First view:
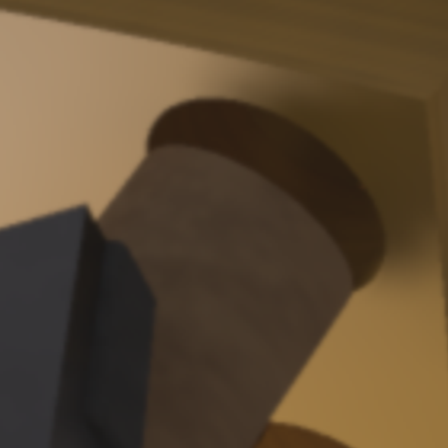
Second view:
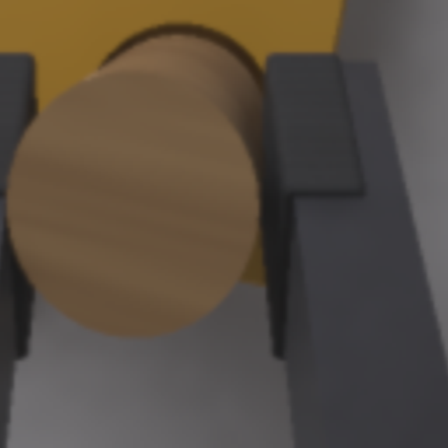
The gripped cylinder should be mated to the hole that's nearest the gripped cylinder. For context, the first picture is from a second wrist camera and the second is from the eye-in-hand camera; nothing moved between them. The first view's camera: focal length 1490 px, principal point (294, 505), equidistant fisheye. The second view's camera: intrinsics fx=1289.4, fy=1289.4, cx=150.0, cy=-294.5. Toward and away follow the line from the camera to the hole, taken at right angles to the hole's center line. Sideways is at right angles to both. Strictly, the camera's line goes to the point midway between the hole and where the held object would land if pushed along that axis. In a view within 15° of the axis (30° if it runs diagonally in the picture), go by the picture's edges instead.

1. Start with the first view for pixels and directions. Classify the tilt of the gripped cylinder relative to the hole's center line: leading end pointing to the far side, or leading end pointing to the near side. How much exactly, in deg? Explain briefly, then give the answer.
Leading end at (244, 232)
10 mm back along its center line: (190, 307)
If it were straight, that would be at (196, 302)
The difference has a component of 8.4 px to the far side
At about 5.16 px/mm, that's 8.4 / 5.16 = 1.6 mm
Its rear end leans asin(1.6 / 10) = 9° that way, so its leading end points to the near side
=> near side, 9 degrees
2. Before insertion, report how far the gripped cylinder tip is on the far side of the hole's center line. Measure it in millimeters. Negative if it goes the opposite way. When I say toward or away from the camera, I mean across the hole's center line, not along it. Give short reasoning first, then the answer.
The first view: leading end at (244, 232), hole at (262, 202)
The second view: leading end at (177, 128), hole at (179, 120)
Let g be the gap along the axis, d the offset away from the first view's camera, and s the offset to the right in the first view
s ≈ 0.3 mm
In the first view it looks 3.6 mm out along the axis: 0.81 g + 0.58 d = 3.6
In the second view it looks 1.0 mm out along the axis: 0.25 g - 0.73 d + 0.64 s = 1.0
Solving: g = 4.2 mm, d = 0.3 mm
=> 0.3
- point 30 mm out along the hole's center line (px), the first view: (112, 418)
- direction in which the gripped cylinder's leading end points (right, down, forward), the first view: [0.52, -0.80, 0.29]
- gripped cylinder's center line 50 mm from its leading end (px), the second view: (135, 196)
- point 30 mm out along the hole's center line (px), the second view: (185, 185)
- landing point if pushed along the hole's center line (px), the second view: (177, 120)
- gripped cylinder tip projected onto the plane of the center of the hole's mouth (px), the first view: (263, 205)
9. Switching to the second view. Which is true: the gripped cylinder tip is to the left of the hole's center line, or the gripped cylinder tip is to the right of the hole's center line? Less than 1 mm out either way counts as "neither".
neither
